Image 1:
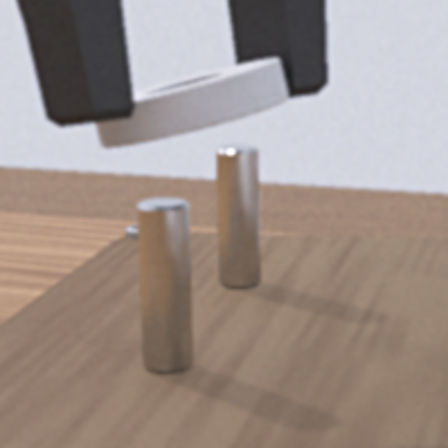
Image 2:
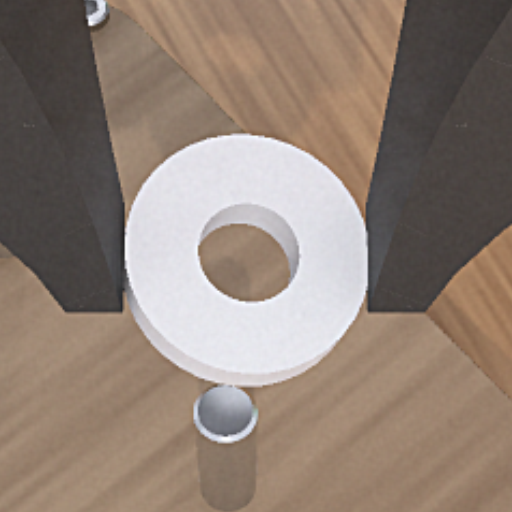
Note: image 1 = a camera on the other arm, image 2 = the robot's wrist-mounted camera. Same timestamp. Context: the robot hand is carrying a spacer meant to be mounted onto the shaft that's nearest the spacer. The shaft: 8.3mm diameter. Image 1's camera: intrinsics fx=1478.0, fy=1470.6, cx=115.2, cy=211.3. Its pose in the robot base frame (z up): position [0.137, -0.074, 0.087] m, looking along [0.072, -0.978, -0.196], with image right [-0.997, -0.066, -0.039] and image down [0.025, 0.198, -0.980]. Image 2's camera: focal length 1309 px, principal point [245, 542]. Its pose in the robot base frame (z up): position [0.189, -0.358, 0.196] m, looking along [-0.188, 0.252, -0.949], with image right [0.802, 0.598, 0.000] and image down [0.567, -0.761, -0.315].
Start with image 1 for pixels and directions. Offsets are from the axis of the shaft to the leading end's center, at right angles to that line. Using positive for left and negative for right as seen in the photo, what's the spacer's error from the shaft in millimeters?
-5.3 mm
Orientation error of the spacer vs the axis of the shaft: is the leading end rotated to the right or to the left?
right
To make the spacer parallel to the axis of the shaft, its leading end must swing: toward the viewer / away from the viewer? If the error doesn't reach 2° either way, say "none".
away
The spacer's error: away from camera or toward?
Toward the camera.
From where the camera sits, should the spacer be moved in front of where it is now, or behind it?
behind
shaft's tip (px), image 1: [162, 202]
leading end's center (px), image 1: [194, 123]
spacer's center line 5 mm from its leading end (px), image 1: [186, 90]
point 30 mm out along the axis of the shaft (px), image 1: [156, 12]
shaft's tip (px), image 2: [225, 410]
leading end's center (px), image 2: [241, 270]
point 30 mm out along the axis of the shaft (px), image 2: [221, 294]
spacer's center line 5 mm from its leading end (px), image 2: [247, 256]
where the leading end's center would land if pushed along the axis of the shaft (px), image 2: [241, 325]
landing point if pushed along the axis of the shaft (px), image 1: [197, 215]
